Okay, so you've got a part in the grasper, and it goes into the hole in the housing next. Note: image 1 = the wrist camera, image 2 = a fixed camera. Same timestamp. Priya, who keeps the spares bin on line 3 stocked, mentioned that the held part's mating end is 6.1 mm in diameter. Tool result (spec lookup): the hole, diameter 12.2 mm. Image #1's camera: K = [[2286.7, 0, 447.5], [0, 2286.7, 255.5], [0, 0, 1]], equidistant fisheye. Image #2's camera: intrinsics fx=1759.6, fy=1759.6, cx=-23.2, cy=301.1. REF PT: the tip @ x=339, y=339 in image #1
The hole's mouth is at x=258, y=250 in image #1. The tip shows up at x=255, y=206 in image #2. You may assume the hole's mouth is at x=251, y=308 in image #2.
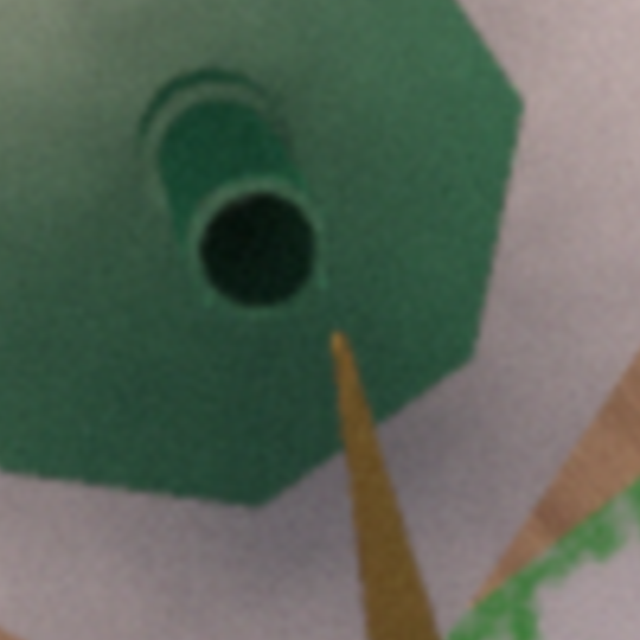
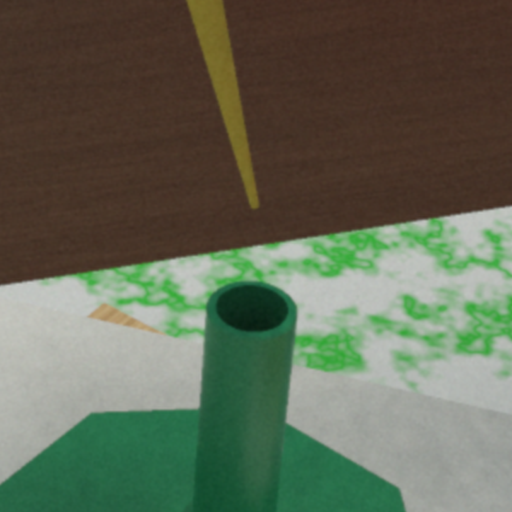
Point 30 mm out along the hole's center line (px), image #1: x=290, y=320
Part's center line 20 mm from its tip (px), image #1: x=363, y=454
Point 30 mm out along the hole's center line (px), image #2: x=264, y=164
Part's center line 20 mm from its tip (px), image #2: x=230, y=106
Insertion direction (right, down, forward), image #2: [0.03, 0.76, 0.65]
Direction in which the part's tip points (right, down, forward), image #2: [0.28, 0.71, 0.65]
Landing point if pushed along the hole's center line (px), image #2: x=244, y=329
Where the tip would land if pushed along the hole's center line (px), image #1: x=307, y=276
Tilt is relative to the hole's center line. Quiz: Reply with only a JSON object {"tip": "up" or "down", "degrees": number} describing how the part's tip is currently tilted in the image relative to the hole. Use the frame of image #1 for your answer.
{"tip": "up", "degrees": 15}
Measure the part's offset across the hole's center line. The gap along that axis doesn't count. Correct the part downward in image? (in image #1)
No
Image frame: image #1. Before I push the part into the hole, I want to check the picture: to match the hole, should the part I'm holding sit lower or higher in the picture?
higher
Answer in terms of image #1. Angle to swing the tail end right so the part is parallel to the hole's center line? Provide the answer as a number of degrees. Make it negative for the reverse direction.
1
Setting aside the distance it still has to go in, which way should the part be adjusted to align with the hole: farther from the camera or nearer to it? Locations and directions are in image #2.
Farther
